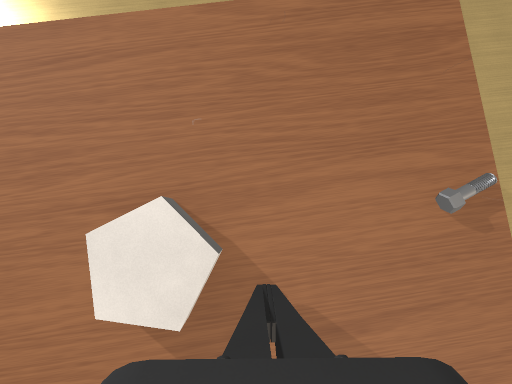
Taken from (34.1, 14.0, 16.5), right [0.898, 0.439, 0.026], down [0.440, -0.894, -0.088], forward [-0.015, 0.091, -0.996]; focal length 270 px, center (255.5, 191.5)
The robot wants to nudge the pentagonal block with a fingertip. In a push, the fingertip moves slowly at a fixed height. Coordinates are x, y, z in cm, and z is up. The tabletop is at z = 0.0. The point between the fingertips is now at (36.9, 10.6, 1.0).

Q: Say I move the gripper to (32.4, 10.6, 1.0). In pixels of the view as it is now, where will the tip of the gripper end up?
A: (195, 256)

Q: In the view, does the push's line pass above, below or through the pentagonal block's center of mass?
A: Above it

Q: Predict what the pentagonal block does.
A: It slides, and turns counterclockwise by about 15° (seen from above).
